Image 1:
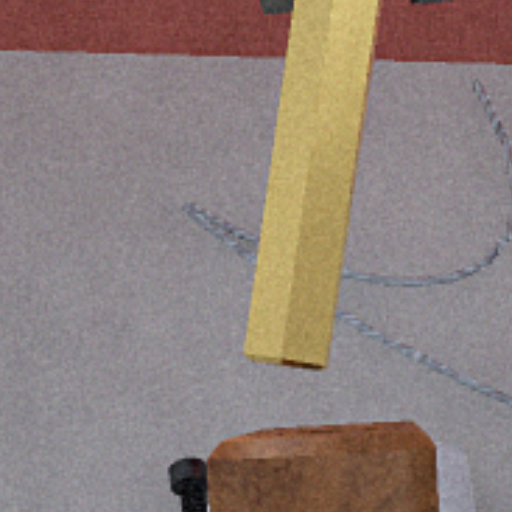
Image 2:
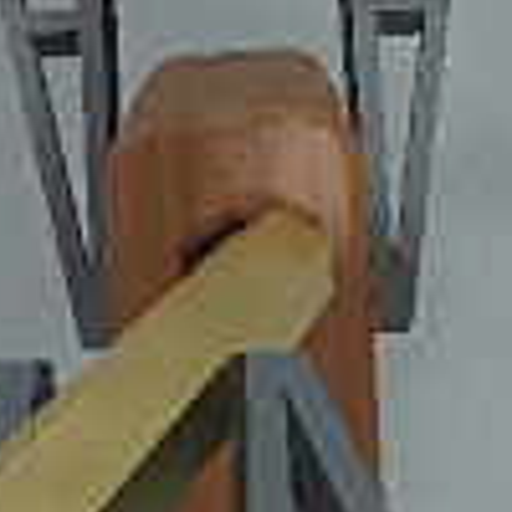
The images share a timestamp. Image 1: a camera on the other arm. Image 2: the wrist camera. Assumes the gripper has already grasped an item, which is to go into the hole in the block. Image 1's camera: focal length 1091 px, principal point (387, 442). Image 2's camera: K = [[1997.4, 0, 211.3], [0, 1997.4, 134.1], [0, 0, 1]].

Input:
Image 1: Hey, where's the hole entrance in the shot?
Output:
(329, 431)

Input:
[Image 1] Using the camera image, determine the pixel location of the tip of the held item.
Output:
(286, 366)

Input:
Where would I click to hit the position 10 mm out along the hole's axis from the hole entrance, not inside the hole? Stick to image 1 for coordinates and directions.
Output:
(323, 331)

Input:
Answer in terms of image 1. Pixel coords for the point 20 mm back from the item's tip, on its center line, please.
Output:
(315, 163)

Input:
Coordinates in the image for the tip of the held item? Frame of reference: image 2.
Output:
(282, 265)

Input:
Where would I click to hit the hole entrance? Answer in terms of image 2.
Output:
(235, 279)

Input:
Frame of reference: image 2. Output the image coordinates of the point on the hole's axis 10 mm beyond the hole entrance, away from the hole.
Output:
(235, 304)

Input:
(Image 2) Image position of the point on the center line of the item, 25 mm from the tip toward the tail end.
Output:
(211, 342)

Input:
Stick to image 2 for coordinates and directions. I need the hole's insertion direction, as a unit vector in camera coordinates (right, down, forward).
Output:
[0.02, -0.12, 0.99]

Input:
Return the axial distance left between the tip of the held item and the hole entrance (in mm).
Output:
6.7 mm

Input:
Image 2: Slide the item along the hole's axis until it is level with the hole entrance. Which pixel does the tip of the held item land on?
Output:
(280, 250)

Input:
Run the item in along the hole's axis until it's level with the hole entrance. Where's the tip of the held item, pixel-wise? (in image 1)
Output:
(290, 434)

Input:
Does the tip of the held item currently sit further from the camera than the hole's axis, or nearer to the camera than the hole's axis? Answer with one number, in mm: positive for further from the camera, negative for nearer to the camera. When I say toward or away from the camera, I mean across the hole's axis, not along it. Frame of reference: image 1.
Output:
-1.9

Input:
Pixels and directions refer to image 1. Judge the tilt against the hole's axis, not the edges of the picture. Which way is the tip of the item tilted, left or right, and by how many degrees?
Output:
Left, 11.7 degrees

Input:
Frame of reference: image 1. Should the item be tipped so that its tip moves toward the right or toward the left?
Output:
Its tip should move toward the right.
